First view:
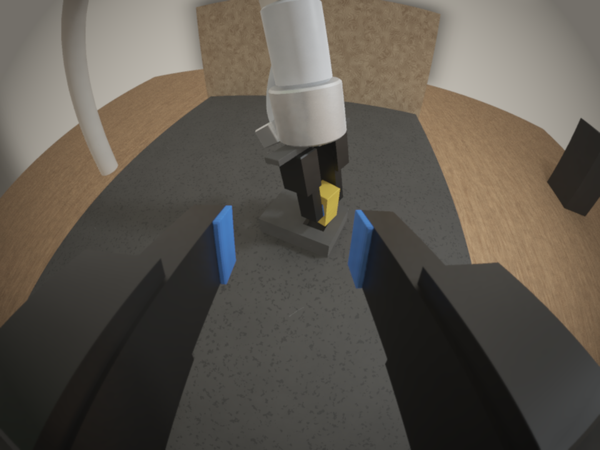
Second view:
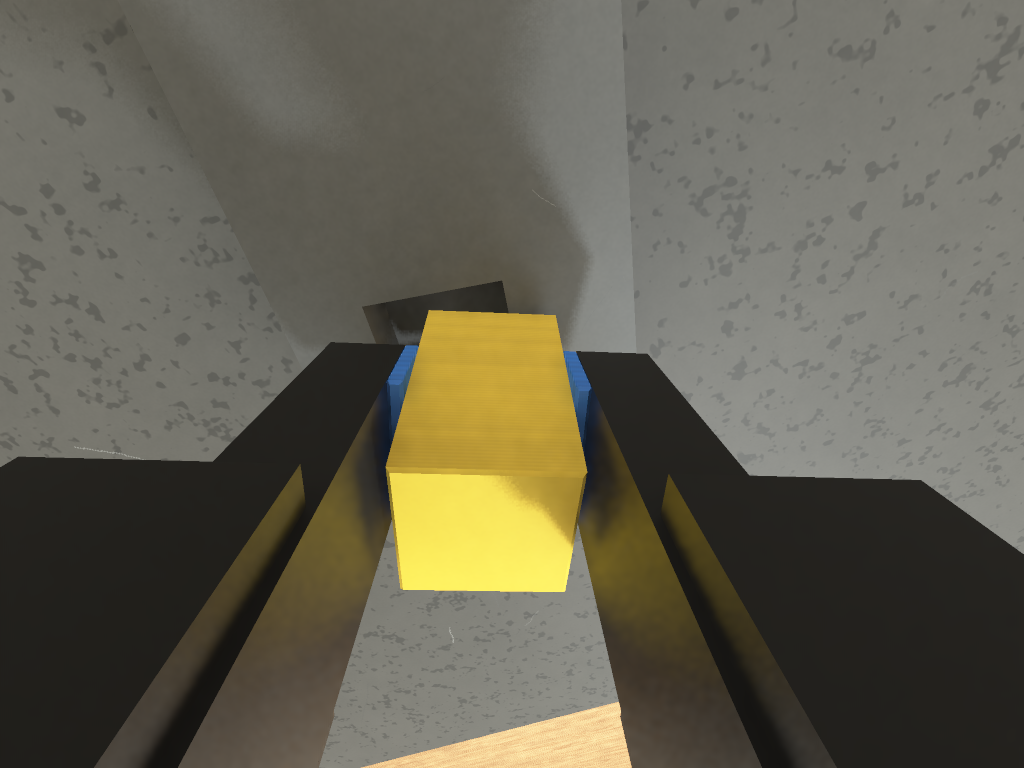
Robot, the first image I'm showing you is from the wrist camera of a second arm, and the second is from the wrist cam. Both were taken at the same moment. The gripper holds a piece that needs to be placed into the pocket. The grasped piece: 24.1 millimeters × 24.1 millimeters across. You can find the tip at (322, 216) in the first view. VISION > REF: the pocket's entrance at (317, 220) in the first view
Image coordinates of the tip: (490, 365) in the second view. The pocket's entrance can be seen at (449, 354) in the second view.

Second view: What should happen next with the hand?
Twist the piece 13 degrees anticlockwise, as seen from its tail end. Shift the piece 8.6 mm to the left and 1.1 mm toward the viewer. Then slide it straight in.
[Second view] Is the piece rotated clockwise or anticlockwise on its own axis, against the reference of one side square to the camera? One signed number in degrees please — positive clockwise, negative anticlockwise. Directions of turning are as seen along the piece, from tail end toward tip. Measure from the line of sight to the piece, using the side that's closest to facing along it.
0
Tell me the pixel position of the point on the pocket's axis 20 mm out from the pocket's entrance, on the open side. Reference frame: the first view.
(318, 208)
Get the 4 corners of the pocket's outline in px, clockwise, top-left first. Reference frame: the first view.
(312, 209), (332, 216), (323, 231), (302, 223)
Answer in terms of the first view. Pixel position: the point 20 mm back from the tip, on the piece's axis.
(323, 204)
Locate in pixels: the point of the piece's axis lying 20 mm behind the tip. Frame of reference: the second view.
(488, 426)
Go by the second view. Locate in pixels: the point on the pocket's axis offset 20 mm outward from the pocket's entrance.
(442, 414)
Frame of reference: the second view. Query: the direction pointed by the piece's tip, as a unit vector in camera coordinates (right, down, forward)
[-0.02, -0.56, 0.83]
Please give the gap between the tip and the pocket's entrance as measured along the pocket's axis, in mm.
1.6
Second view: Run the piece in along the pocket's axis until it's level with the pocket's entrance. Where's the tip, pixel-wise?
(490, 361)
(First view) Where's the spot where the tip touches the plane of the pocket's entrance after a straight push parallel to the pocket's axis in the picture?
(322, 216)
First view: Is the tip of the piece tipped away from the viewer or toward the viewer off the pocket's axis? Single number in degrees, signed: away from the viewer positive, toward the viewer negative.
1
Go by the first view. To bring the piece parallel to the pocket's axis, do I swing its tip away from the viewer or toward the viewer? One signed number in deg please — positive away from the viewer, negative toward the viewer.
-1
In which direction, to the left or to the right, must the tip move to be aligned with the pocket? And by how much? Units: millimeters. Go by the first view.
5.8 mm left
